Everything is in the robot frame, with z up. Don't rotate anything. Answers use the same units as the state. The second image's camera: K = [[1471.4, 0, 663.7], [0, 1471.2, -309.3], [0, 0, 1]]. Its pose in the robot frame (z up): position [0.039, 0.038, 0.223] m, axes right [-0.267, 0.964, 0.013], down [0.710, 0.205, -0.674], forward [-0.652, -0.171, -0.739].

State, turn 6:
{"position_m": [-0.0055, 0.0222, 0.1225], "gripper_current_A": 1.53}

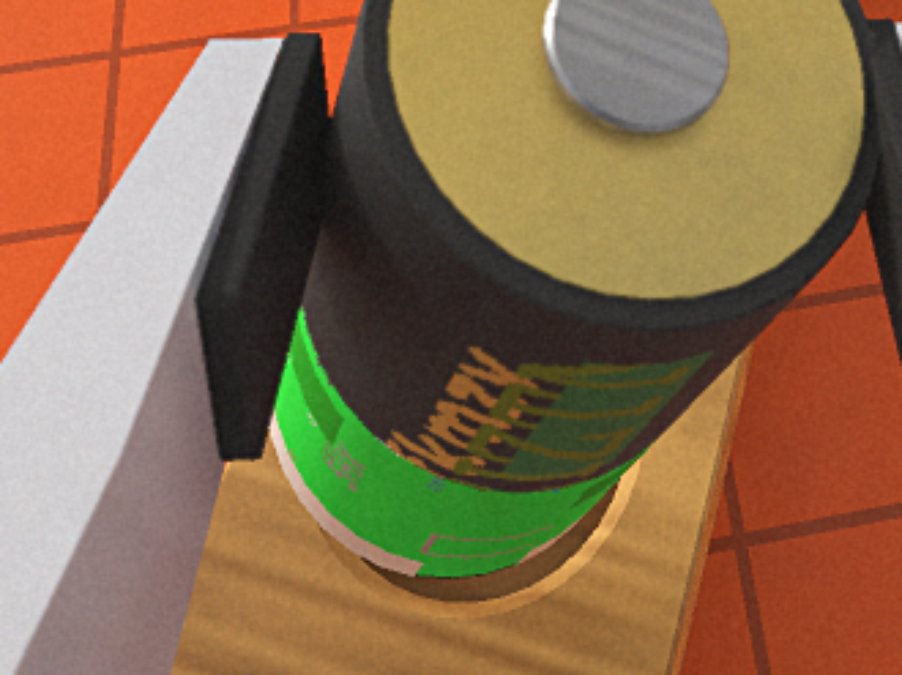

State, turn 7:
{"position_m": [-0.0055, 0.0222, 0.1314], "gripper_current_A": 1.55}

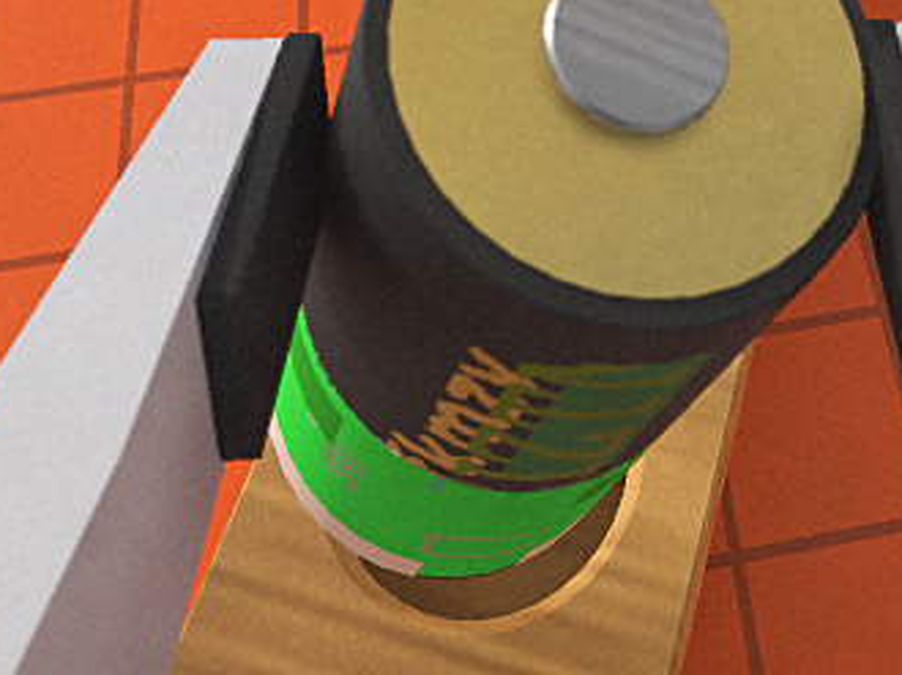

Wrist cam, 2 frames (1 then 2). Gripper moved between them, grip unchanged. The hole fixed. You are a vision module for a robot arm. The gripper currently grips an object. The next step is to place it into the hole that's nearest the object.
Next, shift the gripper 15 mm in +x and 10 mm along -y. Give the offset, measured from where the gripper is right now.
[0.0150, -0.0100, 0.0000]
